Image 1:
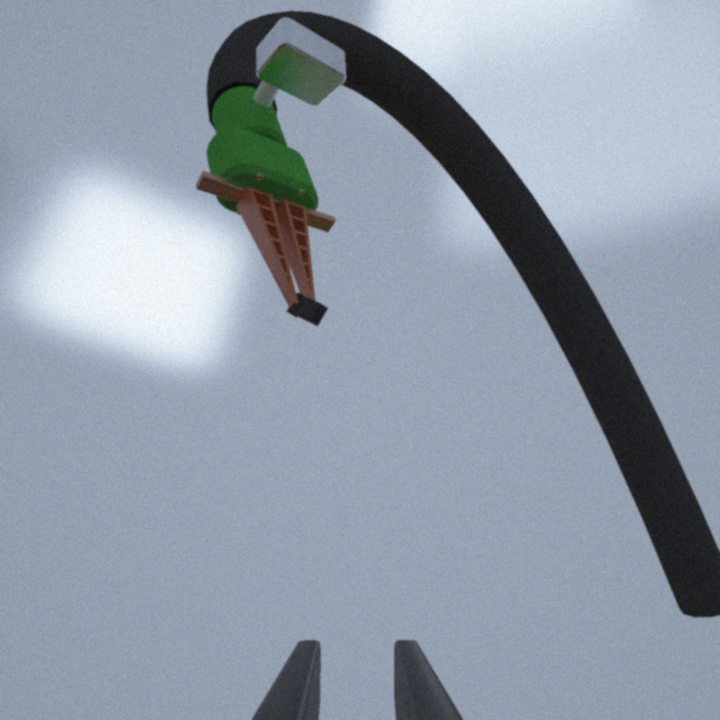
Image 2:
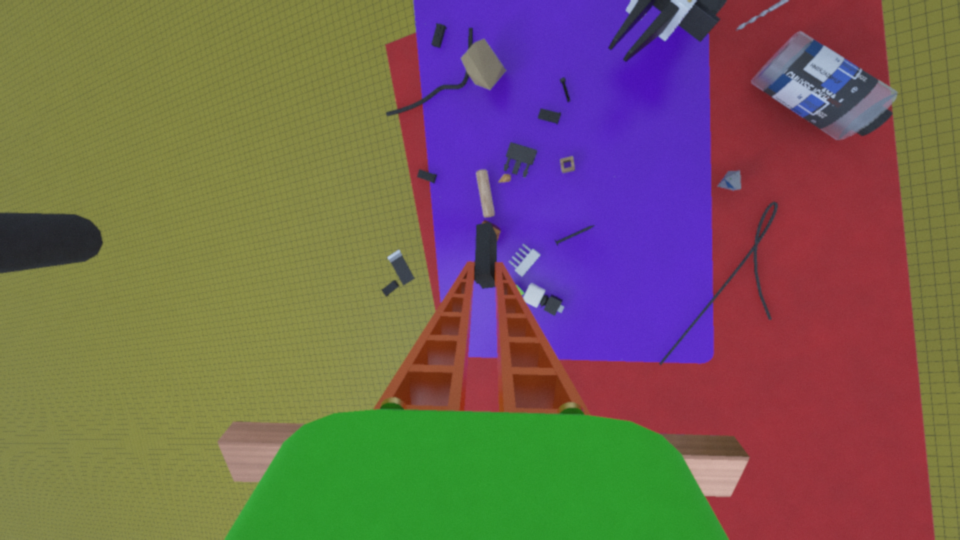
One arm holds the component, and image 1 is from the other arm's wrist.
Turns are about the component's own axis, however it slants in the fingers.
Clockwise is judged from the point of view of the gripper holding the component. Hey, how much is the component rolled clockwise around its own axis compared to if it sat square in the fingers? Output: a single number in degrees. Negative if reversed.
-18
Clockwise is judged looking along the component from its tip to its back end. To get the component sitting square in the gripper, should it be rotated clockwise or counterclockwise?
Counterclockwise
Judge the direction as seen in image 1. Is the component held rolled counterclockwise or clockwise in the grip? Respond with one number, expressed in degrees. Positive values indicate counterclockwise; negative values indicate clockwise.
-18
